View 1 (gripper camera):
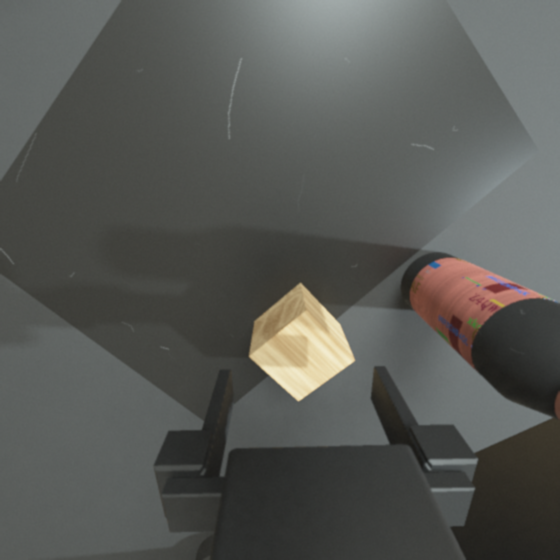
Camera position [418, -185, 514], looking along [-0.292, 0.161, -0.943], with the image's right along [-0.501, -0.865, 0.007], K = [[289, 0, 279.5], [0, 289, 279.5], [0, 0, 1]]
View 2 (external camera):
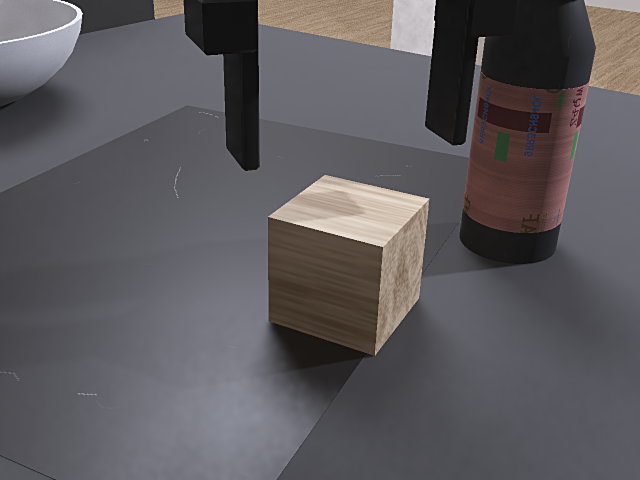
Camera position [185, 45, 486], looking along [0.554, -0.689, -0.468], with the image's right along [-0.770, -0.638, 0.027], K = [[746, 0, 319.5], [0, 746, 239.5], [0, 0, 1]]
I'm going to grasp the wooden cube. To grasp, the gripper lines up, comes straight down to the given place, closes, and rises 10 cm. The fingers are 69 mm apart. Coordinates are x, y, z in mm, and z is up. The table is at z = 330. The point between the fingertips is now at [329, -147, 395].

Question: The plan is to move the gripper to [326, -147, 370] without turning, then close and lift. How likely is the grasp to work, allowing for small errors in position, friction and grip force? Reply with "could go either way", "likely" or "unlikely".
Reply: likely

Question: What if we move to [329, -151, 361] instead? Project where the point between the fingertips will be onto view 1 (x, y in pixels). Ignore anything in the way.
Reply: [303, 342]

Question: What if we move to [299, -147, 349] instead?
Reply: [317, 369]
